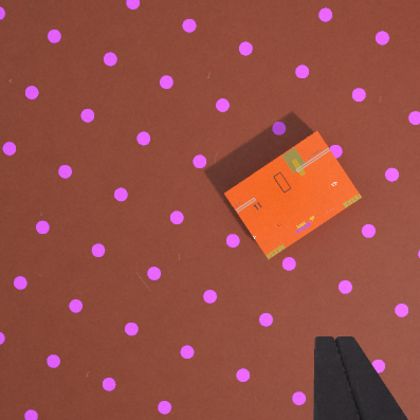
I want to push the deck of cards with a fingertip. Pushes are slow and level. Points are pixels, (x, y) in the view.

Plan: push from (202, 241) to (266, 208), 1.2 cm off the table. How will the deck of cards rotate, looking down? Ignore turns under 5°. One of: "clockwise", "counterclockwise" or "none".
none
